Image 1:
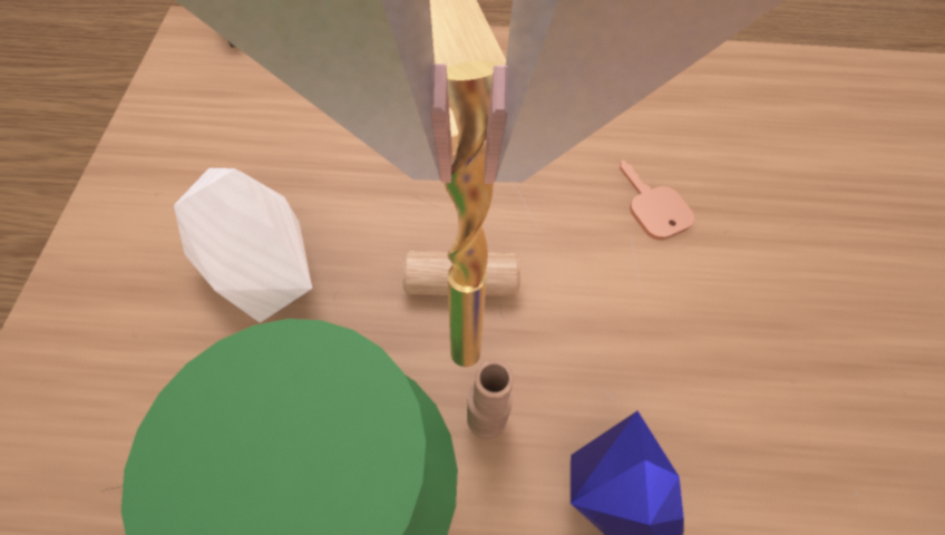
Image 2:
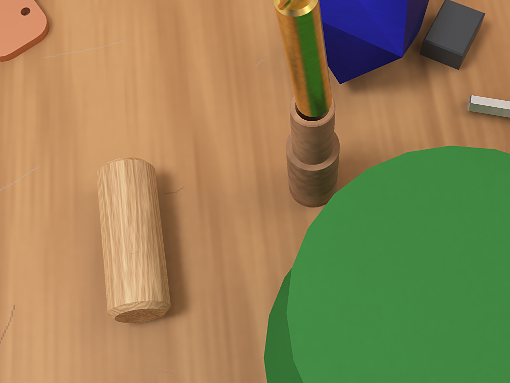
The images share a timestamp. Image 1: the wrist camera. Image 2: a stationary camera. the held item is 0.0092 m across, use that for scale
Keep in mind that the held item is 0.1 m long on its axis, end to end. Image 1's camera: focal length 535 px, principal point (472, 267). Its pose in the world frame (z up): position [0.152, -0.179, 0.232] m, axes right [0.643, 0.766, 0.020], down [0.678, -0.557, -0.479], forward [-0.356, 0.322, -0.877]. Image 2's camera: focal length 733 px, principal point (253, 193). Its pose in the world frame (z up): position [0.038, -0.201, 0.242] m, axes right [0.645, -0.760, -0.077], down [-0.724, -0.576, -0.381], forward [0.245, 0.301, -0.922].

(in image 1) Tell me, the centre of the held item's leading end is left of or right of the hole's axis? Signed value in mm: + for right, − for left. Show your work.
Bottom at (465, 354), hole at (494, 378)
Gap along the axis ≈ 19.4 mm
Pushed straight in, it lands at (465, 373)
Its miss has a component of 29.7 px left
Scale that way ≈ 2.99 px/mm
Offset = 29.7 / 2.99 = 9.9 mm
So: -9.9

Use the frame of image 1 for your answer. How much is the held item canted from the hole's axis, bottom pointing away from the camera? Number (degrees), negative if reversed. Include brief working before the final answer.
If it were straight, the held item would be seen about 19° from end-on
It's seen about 24° from end-on
Its top leans 24 - 19 = 5° farther from the camera, so its bottom points closer to the camera
So: -5
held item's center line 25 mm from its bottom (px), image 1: (466, 314)
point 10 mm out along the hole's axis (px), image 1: (496, 368)
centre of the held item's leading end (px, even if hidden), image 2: (314, 102)
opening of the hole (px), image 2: (312, 105)
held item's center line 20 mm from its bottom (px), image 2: (307, 61)
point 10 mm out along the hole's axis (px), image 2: (312, 87)
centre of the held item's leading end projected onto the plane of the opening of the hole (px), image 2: (314, 136)

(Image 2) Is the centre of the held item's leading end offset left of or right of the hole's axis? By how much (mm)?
0.5 mm right
